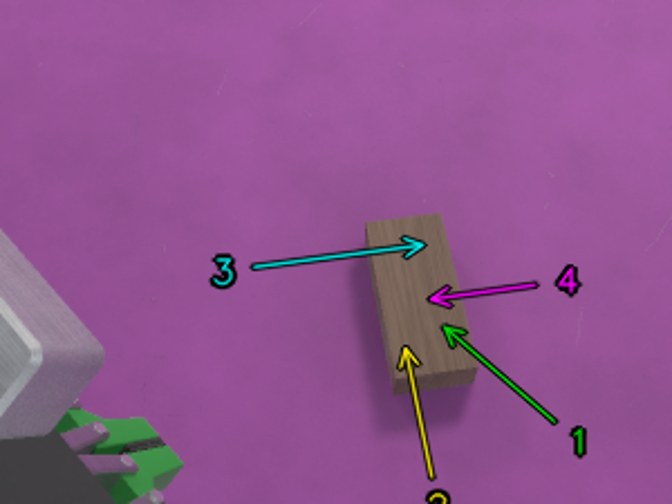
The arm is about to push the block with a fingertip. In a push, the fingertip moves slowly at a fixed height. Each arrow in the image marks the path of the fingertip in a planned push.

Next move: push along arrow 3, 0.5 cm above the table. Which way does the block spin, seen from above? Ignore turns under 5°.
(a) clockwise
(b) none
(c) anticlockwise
a
